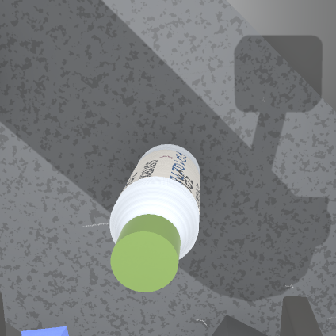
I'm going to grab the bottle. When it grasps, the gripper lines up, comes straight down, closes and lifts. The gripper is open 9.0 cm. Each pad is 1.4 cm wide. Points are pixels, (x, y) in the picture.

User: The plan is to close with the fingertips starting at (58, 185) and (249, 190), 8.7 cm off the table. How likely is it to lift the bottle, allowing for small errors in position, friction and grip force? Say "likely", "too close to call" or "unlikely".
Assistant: unlikely
